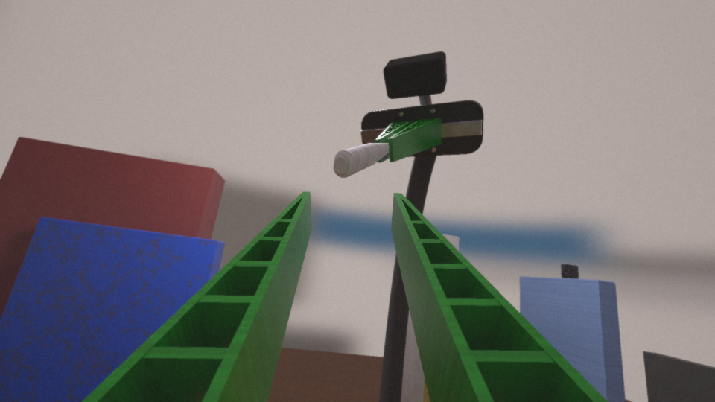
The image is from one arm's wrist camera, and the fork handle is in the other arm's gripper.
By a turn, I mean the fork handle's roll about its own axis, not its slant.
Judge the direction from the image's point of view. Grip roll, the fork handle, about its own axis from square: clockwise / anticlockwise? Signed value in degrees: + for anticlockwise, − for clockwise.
-18.3
